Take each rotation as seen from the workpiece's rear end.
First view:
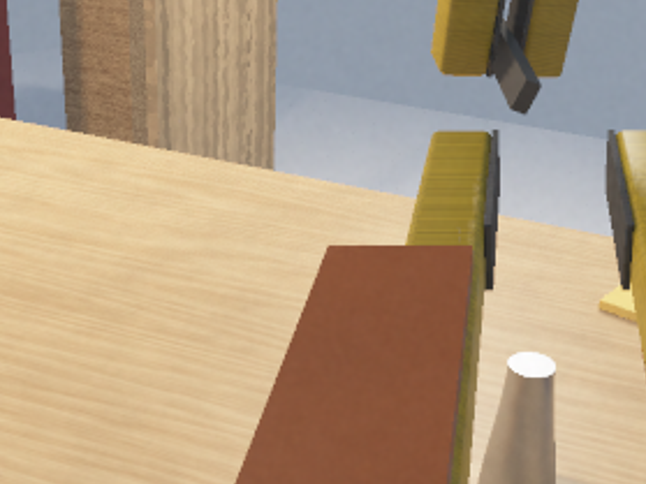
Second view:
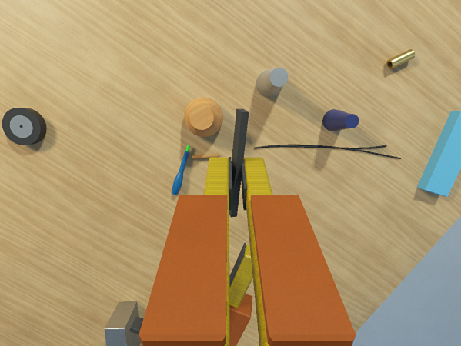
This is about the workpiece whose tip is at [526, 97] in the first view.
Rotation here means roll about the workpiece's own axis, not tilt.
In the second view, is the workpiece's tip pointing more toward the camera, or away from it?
Away

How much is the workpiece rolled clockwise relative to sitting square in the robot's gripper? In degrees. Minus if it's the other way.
-18
